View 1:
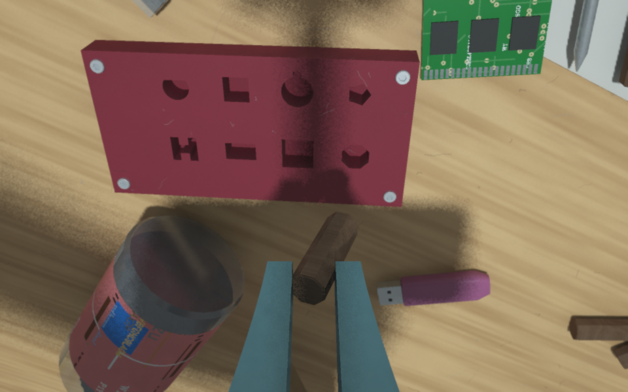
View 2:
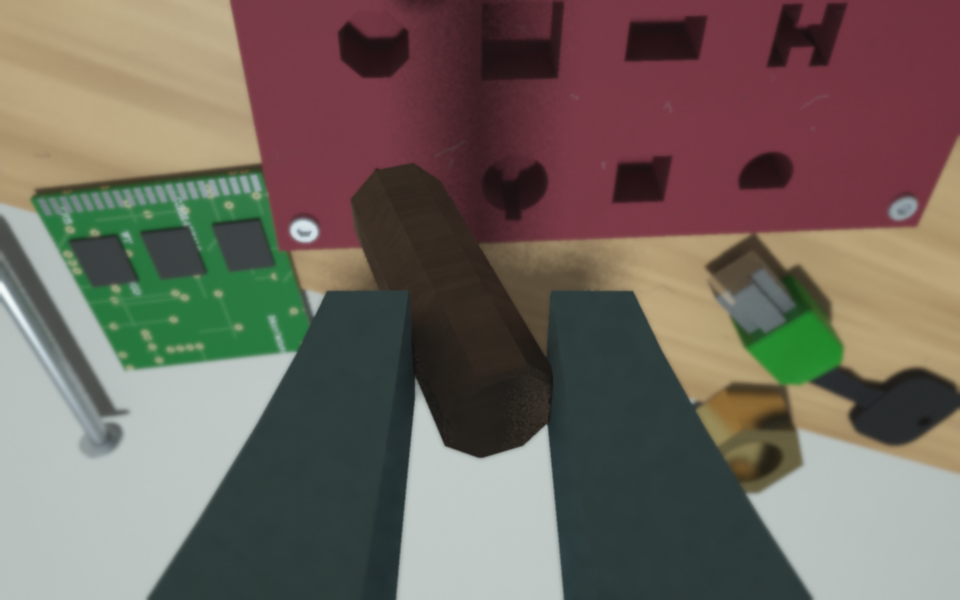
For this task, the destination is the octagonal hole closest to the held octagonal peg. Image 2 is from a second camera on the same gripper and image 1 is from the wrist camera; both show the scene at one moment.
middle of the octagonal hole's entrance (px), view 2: [374, 45]
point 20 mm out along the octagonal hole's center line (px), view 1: [354, 183]
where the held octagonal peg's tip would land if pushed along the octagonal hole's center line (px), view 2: [397, 39]
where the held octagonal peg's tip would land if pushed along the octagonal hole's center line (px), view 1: [346, 158]
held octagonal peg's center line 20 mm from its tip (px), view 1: [322, 262]
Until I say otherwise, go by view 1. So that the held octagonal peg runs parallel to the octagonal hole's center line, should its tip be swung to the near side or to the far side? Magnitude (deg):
1° to the near side
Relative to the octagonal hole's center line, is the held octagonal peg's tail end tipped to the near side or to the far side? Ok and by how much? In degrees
1° to the near side
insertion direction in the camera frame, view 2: [-0.08, -0.66, 0.75]
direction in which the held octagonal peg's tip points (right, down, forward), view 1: [0.35, -0.51, 0.79]
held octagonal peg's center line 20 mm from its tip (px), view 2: [453, 317]
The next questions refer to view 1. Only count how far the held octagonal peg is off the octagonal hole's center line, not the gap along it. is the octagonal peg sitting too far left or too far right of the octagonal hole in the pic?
too far left
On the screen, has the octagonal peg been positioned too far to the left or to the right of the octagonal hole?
It has been positioned too far to the left.
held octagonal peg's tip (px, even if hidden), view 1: [342, 225]
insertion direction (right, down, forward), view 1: [0.08, -0.55, 0.83]
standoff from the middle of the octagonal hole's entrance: 44.6 mm
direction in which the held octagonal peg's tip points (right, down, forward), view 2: [-0.35, -0.63, 0.70]
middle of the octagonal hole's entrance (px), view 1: [355, 156]
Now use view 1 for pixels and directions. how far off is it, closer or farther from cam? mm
farther, 0.7 mm
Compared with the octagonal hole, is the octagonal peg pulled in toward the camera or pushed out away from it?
Pushed out
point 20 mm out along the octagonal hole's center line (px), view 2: [370, 106]
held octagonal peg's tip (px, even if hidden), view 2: [396, 203]
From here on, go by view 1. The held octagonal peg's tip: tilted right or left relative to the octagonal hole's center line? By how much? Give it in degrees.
16° right
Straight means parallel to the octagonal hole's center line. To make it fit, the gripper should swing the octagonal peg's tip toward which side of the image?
Left
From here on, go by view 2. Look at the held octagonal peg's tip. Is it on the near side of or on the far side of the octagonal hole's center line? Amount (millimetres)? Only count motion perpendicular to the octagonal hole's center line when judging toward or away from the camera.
1.2 mm to the near side
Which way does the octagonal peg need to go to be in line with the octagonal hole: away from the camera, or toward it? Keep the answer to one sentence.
It needs to go away from the camera.
